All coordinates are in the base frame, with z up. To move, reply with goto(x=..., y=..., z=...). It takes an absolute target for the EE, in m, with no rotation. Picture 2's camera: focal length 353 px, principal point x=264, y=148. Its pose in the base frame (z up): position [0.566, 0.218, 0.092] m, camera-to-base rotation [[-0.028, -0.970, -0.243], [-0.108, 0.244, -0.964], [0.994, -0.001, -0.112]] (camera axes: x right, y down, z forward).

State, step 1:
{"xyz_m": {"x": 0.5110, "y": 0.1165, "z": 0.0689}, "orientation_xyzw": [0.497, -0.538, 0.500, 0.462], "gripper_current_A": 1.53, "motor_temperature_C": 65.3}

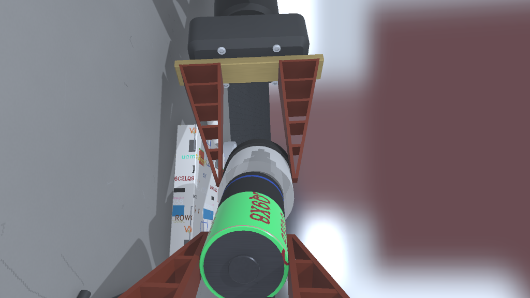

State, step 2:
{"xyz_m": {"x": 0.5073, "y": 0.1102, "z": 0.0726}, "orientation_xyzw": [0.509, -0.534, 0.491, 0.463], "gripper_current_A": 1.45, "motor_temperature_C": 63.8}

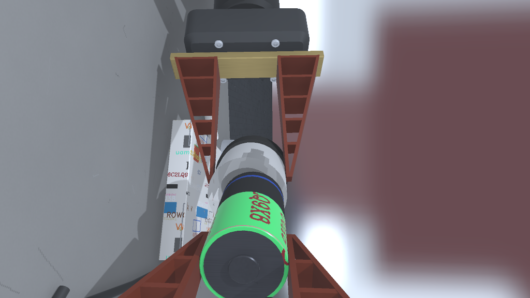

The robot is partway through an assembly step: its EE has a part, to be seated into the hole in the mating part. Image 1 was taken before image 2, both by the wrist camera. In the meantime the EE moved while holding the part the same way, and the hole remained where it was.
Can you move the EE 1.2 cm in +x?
goto(x=0.5193, y=0.1102, z=0.0726)

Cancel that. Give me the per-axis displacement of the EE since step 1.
{"x": -0.0037, "y": -0.0063, "z": 0.0037}
